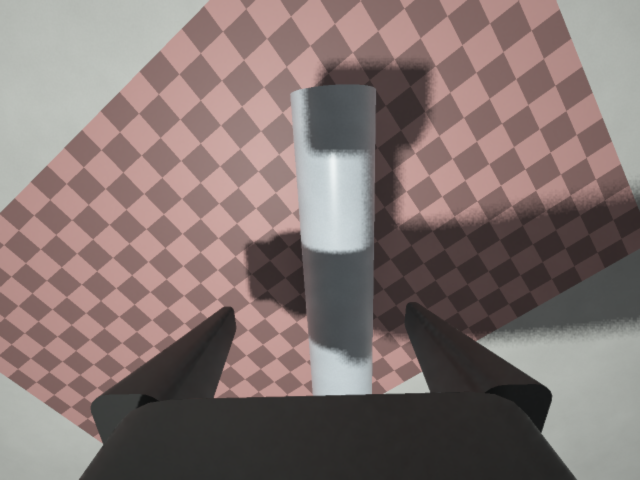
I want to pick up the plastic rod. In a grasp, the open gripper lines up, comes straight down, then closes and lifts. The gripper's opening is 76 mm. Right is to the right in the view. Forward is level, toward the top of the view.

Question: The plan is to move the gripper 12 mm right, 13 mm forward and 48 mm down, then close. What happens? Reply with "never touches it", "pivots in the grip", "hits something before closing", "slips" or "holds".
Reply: holds

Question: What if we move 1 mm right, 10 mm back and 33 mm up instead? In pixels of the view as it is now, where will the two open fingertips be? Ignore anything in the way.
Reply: [215, 398] and [433, 392]

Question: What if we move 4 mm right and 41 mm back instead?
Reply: [250, 389] and [404, 385]

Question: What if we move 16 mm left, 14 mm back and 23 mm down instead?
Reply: [218, 316] and [359, 313]

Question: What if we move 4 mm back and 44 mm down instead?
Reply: [255, 280] and [382, 277]
